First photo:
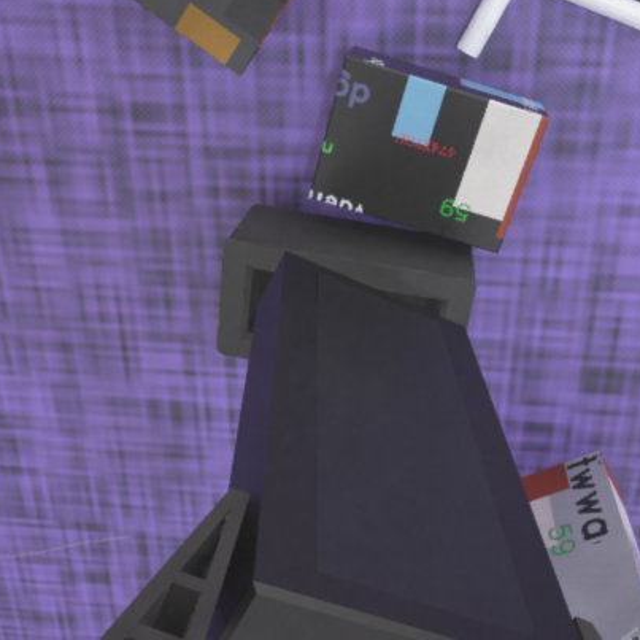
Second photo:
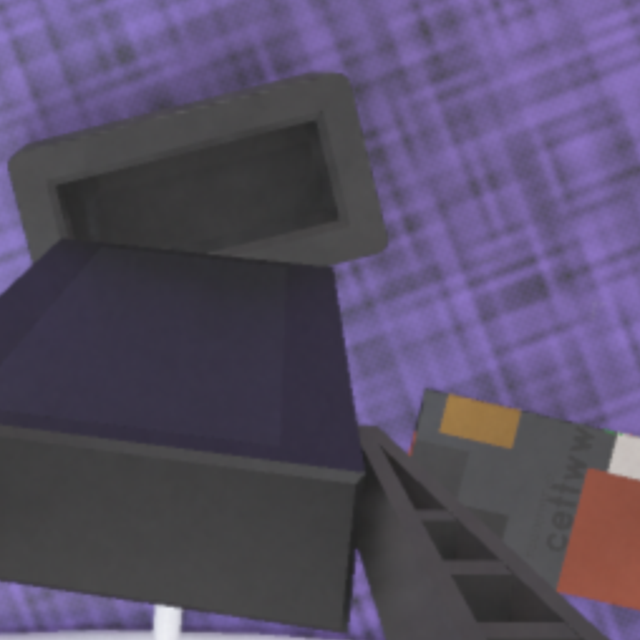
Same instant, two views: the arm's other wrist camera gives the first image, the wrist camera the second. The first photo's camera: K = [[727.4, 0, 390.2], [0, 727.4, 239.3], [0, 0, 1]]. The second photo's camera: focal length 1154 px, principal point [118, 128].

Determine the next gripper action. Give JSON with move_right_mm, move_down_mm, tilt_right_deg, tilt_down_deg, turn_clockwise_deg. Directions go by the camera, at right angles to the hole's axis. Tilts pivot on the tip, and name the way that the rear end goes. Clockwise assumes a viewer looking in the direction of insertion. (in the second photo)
{"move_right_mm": 2.6, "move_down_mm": -14.8, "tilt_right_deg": 9, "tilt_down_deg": -2, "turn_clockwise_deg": -19}
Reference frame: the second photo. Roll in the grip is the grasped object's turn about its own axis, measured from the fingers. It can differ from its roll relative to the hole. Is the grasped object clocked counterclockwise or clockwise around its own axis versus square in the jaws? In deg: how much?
clockwise, 4 degrees
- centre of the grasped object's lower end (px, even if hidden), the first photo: [362, 314]
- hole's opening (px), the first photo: [342, 319]
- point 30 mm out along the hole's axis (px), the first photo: [327, 376]
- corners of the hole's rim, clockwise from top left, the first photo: [251, 270], [442, 302], [429, 366], [245, 335]
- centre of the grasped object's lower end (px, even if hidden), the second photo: [191, 296]
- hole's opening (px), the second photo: [198, 203]
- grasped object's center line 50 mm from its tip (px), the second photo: [160, 378]
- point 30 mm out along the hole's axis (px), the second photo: [210, 223]
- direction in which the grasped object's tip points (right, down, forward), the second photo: [0.15, -0.09, 0.98]
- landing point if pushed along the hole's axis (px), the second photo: [185, 275]
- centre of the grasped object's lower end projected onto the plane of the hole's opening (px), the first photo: [370, 280]
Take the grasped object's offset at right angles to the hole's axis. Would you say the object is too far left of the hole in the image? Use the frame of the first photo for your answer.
No
